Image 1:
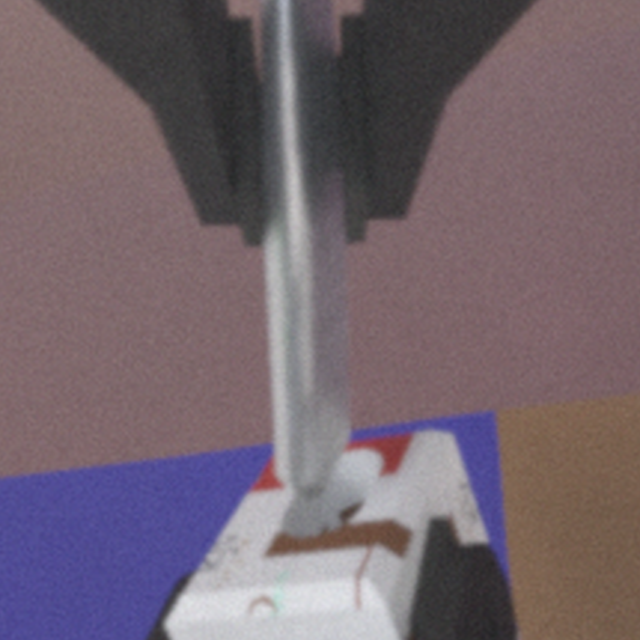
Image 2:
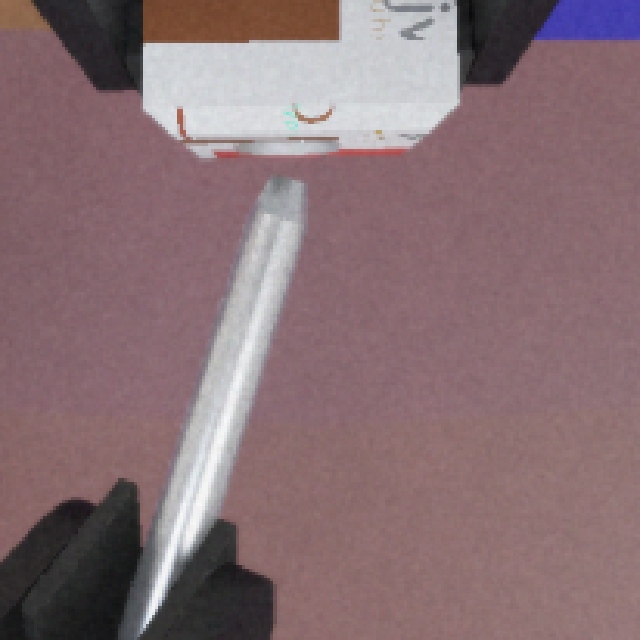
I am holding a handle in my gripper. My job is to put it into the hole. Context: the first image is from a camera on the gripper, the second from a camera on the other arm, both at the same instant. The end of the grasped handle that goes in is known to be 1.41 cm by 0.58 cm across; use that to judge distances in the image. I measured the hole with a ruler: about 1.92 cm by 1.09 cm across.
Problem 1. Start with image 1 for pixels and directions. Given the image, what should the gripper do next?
Tilt the handle's back end 15.7 deg left and 9.1 deg farther from the camera, pivoting on its leading end. Roll it 4.7 deg counterclockwise, as seen from its back end. Shift the handle 2.7 mm farther from the camera. Then guide it straight in.
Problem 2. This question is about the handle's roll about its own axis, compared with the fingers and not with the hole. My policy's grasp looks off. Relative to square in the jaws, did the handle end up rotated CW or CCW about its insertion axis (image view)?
CW
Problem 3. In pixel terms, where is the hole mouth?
[333, 490]
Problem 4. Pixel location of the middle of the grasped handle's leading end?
[314, 480]
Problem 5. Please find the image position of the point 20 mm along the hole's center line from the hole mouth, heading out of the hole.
[280, 350]
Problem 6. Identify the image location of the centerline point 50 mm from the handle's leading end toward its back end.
[300, 78]
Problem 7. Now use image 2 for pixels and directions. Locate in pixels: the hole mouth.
[287, 148]
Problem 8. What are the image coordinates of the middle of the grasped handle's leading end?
[289, 180]
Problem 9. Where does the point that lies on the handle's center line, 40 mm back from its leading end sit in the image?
[168, 571]
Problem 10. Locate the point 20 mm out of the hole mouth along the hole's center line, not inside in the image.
[290, 341]
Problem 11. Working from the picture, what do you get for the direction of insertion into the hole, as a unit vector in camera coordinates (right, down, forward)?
[-0.02, -0.99, 0.11]
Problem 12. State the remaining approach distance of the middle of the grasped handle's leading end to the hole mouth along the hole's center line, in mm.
3.6 mm
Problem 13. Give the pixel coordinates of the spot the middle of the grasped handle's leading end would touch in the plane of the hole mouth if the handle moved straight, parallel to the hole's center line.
[288, 146]
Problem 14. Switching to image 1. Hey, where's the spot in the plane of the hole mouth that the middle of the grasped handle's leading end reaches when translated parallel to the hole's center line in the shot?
[324, 505]
